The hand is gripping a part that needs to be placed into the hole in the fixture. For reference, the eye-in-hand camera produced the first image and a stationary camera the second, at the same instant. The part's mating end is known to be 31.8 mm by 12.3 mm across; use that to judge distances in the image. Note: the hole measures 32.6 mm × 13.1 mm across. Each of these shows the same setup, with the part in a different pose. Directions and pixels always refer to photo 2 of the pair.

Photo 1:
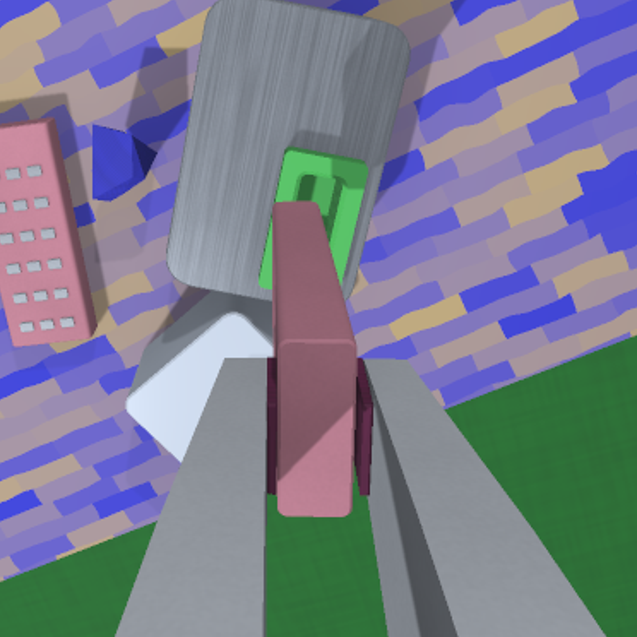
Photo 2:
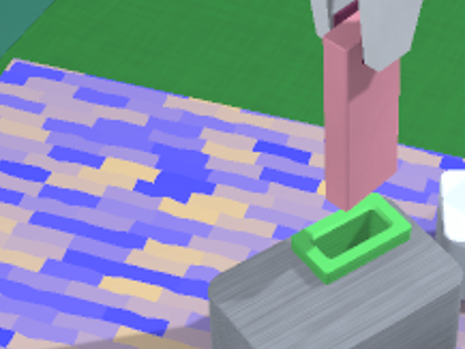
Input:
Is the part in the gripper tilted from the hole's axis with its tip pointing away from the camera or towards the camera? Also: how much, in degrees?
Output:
Away, 1°

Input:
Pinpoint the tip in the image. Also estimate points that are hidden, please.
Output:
x=361, y=184

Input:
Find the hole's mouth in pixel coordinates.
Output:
x=351, y=231

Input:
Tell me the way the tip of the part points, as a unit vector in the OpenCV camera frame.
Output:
[0.03, 0.76, 0.65]

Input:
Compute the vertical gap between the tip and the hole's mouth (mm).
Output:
34 mm

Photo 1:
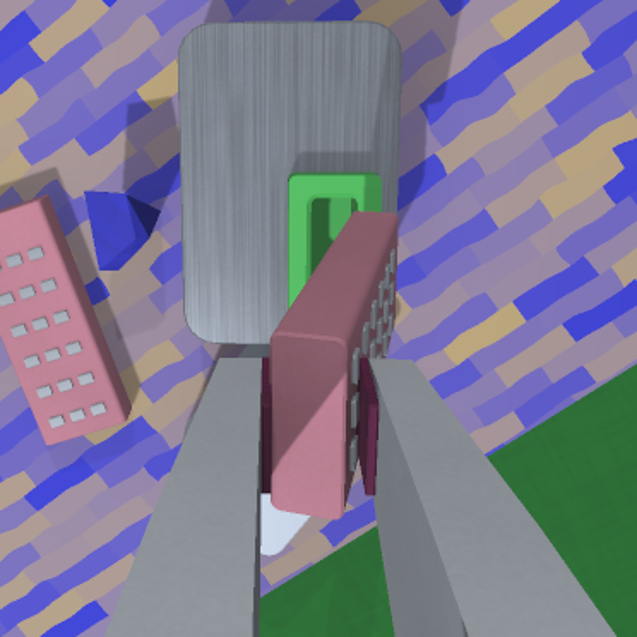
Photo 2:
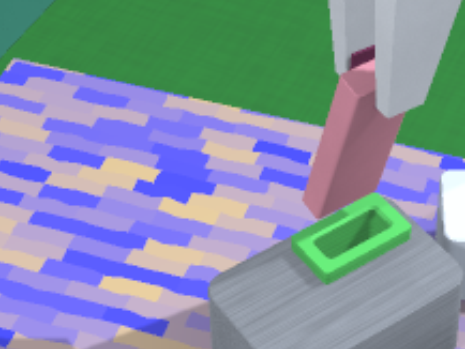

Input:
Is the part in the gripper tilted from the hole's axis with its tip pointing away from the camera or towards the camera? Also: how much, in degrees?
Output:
Away, 10°

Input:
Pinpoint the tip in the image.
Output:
x=339, y=194

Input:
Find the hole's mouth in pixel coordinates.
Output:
x=351, y=231

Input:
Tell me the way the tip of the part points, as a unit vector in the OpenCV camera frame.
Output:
[-0.16, 0.63, 0.76]

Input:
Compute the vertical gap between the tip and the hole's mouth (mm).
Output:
14 mm
